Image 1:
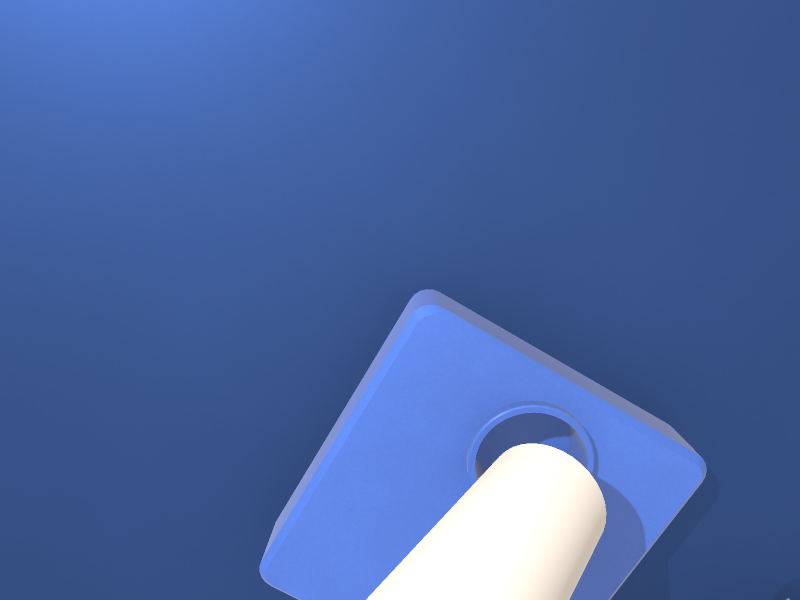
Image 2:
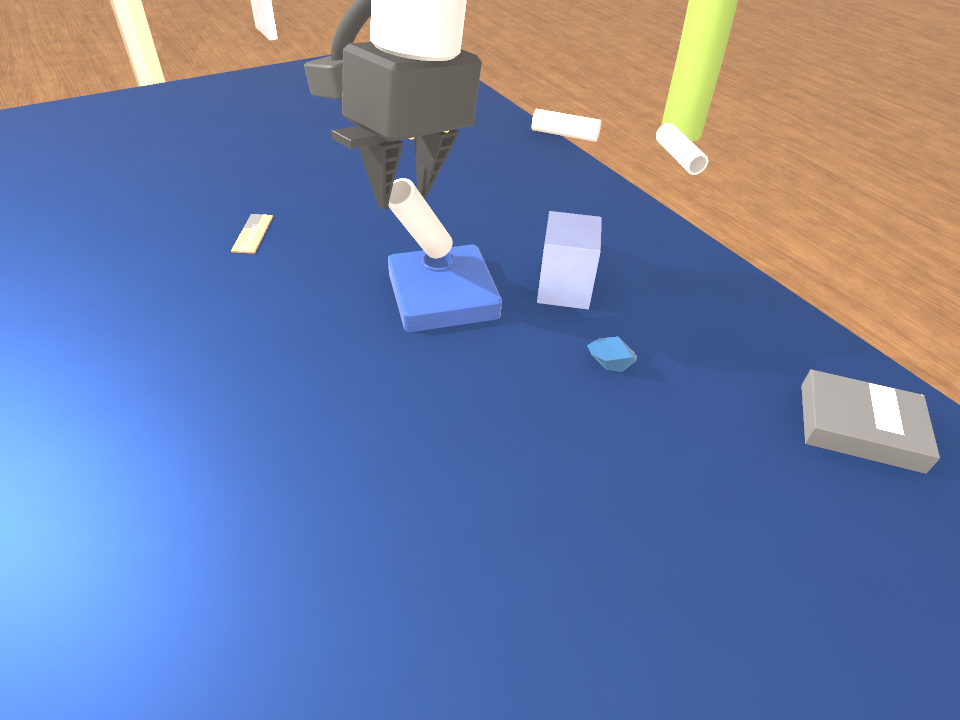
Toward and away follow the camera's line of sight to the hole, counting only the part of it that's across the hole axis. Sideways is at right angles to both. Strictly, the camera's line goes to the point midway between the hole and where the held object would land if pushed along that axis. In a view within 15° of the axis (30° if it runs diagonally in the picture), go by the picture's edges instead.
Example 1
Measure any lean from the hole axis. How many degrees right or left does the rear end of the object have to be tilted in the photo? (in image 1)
30° right.
